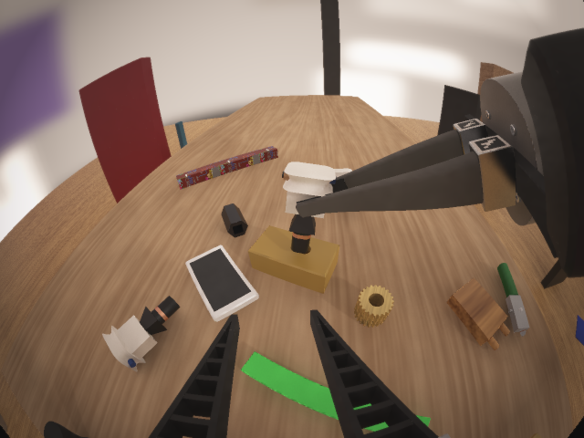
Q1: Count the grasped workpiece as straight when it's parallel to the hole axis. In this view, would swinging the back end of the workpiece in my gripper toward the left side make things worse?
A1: No
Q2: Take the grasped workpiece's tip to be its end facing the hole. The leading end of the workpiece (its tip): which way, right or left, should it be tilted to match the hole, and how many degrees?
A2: Right, 8°
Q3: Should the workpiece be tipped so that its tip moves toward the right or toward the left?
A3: Its tip should move toward the right.
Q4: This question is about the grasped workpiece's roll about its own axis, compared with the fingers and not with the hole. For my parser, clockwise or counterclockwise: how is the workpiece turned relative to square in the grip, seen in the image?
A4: counterclockwise
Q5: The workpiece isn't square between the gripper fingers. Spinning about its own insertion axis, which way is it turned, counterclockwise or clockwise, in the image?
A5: counterclockwise
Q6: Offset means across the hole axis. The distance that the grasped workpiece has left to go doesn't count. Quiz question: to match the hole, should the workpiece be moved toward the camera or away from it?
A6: Away from it
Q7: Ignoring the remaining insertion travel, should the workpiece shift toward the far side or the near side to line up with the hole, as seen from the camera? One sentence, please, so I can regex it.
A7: It should shift toward the far side.
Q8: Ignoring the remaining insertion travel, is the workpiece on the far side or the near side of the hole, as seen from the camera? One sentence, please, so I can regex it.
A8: It is on the near side.
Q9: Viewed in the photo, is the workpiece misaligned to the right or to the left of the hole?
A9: Left
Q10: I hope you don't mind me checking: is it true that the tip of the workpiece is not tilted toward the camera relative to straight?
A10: No
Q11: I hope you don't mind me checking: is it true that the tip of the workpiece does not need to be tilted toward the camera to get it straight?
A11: Yes
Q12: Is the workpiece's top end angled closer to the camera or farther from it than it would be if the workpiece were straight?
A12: It's angled farther from the camera.
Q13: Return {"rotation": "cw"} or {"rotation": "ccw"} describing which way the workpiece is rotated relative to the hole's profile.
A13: {"rotation": "ccw"}
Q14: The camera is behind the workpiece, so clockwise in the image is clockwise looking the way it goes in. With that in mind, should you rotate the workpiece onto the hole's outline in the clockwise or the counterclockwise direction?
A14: Rotate it in the clockwise direction.
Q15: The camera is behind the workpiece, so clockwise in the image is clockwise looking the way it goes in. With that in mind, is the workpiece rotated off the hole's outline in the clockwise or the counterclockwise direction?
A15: It's rotated off in the counterclockwise direction.
